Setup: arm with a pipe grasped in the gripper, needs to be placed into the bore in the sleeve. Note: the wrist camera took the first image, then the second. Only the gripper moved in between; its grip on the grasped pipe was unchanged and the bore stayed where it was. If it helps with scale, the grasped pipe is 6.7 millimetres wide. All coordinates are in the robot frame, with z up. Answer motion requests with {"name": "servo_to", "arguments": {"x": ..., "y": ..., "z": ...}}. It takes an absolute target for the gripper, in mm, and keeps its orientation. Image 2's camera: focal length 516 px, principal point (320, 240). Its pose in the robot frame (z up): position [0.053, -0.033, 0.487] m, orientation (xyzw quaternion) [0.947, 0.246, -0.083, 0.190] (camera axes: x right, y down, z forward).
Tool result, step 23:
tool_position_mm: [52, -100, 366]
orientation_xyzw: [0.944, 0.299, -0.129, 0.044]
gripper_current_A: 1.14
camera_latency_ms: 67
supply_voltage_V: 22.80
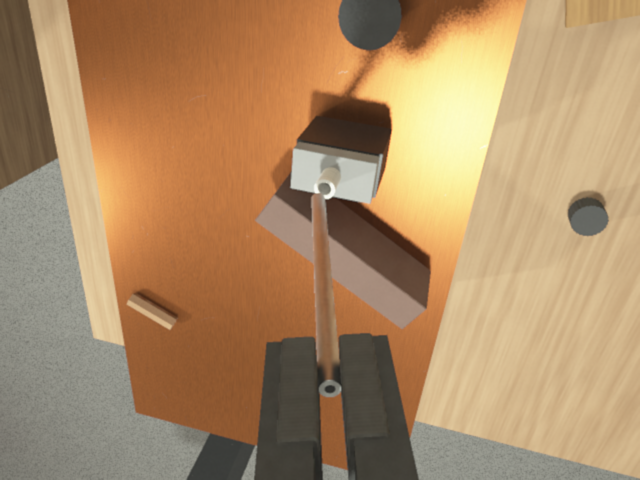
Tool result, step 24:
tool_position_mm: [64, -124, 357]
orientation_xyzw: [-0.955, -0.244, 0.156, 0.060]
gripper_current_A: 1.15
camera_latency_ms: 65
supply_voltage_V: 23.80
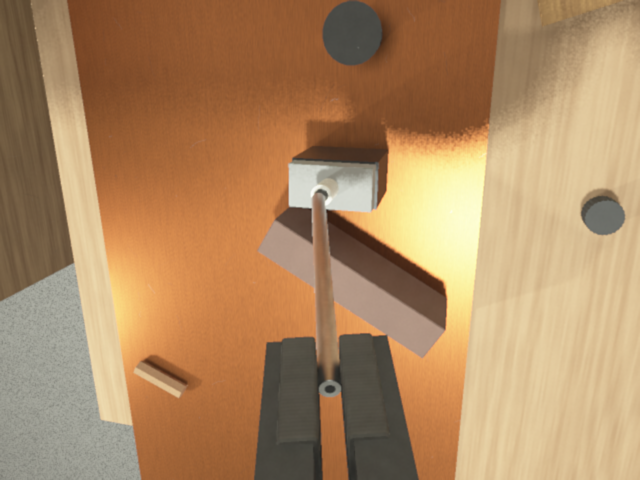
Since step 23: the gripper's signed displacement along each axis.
[12, -24, -9]

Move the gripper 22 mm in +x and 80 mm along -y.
{"name": "servo_to", "arguments": {"x": 86, "y": -204, "z": 357}}
